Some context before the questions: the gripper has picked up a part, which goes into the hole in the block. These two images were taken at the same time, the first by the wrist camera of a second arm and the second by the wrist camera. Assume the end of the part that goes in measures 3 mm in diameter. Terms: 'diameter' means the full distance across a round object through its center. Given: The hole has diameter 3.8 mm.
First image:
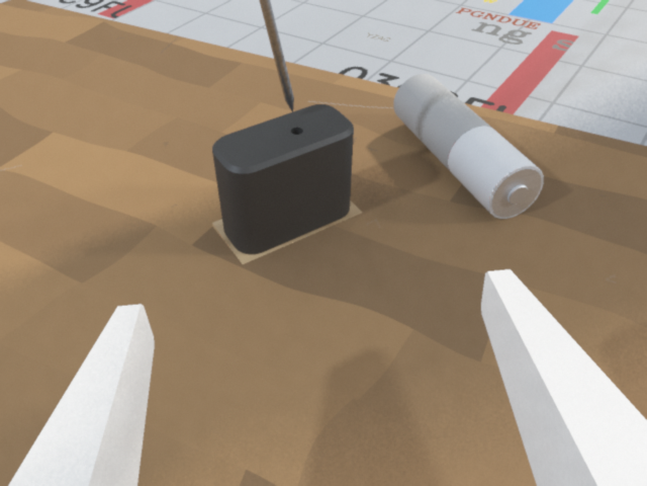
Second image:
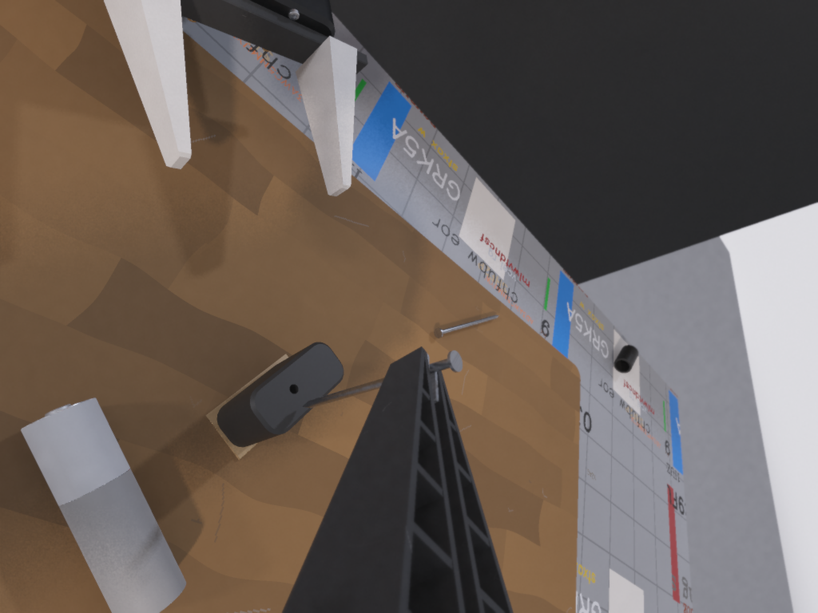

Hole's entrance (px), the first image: (296, 130)
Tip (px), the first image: (292, 111)
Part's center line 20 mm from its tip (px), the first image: (277, 52)
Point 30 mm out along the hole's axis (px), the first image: (294, 39)
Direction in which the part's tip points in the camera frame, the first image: [0.18, 0.71, 0.69]
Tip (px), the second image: (302, 406)
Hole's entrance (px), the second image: (294, 389)
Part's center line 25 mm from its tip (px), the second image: (348, 392)
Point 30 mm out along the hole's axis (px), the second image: (334, 369)
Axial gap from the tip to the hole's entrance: 2.1 mm
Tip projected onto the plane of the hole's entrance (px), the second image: (300, 407)
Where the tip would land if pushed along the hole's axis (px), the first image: (292, 117)

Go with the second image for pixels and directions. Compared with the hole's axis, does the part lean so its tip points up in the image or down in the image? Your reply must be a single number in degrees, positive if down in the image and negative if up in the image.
-4

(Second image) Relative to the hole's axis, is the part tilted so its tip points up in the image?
Yes

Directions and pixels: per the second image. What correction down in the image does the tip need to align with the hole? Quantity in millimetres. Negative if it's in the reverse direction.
-7.5

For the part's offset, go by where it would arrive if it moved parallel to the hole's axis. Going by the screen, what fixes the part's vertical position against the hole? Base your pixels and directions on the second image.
Bring it higher

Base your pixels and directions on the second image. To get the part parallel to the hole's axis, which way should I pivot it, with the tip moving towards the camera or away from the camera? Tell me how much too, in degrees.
10° away

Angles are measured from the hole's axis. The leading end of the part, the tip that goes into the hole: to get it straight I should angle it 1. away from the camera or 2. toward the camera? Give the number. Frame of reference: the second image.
1
